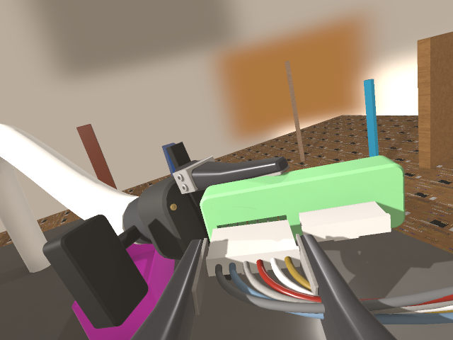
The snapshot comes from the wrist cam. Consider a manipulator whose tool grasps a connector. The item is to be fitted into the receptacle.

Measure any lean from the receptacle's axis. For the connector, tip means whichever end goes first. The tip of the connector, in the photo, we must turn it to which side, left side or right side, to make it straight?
right
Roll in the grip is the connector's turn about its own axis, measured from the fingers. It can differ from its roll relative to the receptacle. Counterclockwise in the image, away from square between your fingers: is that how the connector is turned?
Yes
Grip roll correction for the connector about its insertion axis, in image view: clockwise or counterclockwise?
clockwise
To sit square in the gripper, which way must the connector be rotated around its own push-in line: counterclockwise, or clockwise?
It must be rotated clockwise, by 4.8 degrees.
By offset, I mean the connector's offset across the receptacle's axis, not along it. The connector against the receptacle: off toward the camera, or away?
toward the camera
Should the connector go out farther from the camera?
Yes
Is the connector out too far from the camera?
No
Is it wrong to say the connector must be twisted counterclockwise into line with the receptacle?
No
